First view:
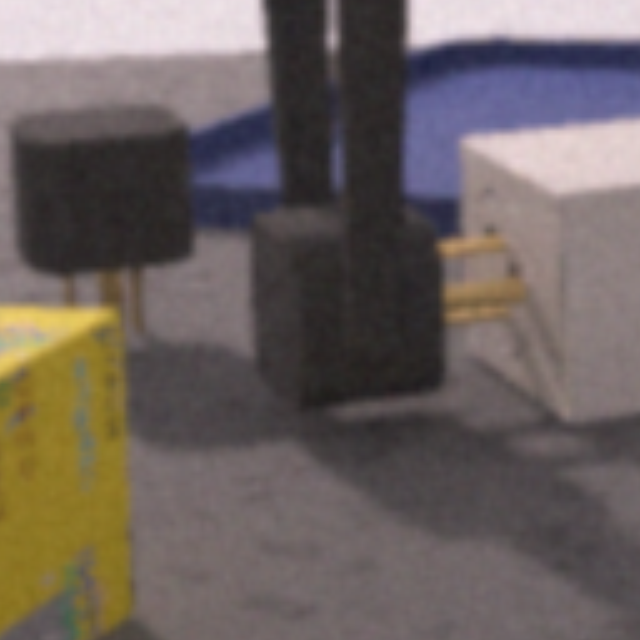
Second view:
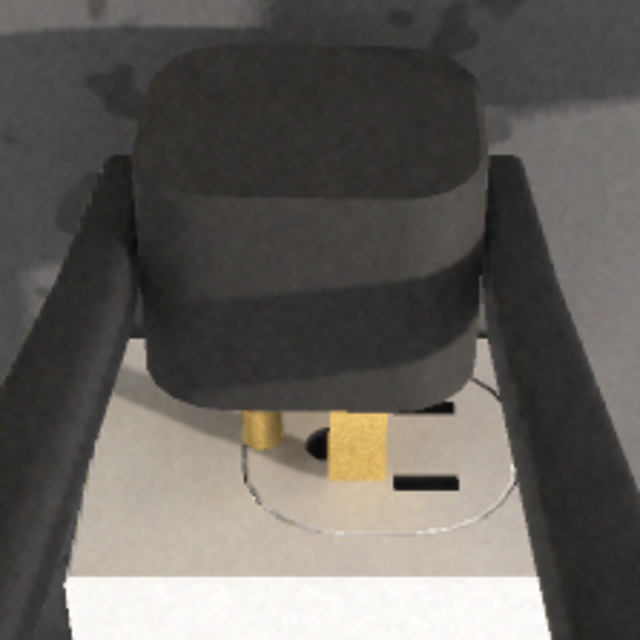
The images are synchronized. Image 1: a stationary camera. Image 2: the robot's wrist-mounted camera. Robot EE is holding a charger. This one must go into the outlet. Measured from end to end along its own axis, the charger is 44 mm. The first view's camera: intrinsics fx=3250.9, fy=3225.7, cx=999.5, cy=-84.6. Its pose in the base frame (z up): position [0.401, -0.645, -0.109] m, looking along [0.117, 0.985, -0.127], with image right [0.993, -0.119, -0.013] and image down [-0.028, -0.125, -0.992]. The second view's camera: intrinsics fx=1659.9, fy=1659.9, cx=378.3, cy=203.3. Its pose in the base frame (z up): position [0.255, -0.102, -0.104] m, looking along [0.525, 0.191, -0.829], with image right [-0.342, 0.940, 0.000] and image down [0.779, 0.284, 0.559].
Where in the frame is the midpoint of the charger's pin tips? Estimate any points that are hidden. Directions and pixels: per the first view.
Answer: (513, 283)
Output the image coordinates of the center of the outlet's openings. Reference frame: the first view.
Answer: (501, 272)
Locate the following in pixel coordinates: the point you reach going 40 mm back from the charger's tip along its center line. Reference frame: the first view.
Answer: (293, 309)
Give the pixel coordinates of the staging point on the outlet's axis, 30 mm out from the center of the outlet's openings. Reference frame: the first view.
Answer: (340, 292)
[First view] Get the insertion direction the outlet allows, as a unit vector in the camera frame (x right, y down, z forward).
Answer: [0.89, -0.07, 0.45]
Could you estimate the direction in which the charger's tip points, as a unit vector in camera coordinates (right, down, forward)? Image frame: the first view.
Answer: [0.90, -0.07, 0.43]
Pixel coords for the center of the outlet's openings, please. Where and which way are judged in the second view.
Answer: (380, 444)
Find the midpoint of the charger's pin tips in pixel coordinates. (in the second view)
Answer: (313, 439)
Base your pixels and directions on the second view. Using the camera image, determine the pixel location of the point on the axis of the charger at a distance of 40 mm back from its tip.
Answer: (312, 147)
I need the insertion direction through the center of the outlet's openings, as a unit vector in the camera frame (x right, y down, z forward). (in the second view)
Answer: [0.00, 0.83, 0.56]
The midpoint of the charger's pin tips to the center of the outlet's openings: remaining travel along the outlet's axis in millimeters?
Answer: 0.3 mm
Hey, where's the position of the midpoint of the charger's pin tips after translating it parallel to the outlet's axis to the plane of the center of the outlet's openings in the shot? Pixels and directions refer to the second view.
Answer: (313, 441)
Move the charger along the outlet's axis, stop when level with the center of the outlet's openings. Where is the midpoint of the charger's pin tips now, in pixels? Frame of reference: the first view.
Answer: (515, 283)
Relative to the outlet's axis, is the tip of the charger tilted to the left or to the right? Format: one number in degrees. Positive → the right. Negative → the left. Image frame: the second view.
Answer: -1
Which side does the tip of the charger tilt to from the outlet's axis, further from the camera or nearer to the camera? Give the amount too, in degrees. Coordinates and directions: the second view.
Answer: 0°
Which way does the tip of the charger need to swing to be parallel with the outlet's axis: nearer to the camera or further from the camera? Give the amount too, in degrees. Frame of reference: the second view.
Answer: 0°
